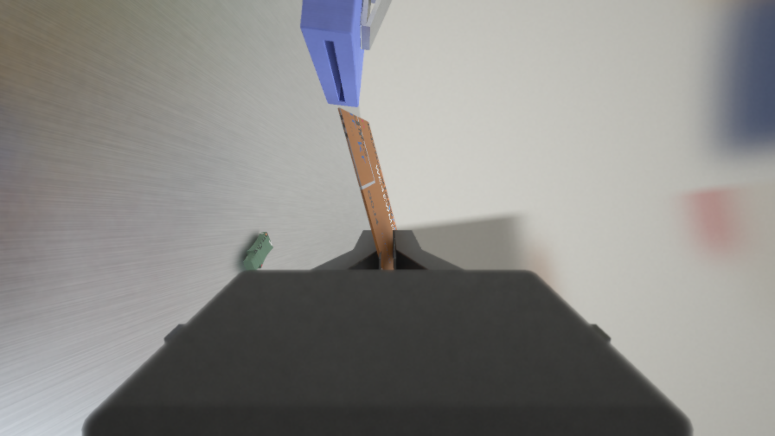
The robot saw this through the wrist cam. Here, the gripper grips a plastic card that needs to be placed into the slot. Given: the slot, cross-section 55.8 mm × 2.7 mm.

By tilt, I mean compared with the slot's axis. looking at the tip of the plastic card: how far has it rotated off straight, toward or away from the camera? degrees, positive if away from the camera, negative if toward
-5°

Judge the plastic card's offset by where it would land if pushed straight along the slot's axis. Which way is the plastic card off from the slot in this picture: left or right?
right

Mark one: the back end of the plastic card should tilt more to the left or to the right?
left

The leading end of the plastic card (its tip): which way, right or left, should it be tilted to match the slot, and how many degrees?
Right, 21°

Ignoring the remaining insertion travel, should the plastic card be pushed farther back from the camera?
No.

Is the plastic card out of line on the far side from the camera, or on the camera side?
On the far side from the camera, 12 mm.

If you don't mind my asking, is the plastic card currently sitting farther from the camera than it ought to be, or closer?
farther
